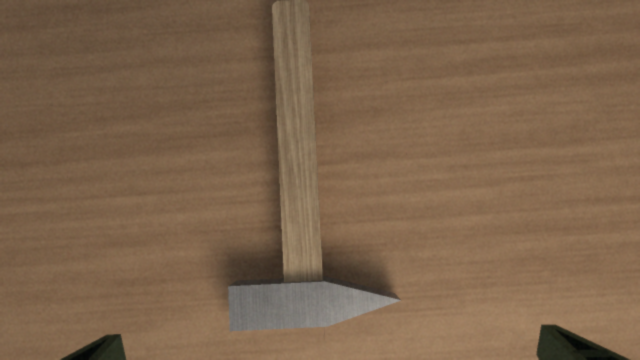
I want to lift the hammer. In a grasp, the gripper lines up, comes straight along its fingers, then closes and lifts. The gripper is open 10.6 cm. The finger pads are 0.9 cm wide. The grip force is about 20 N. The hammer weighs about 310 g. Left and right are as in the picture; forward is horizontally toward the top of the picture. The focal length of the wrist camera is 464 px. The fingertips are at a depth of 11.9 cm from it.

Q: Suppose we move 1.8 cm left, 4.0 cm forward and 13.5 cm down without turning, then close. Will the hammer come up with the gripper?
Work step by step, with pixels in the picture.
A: Open fingertips: (200, 206) and (392, 201)
Their height above the table: 0.8 cm
Way in: clear.
The fingers overlap it by 1.2 cm from their tips.
Width at the pads: 2.0 cm
Once gripped, the pads press on it head-on.
Weight: about 310 g
Center of mass: (299, 284)
The pads can hold that.
Answer: Yes.
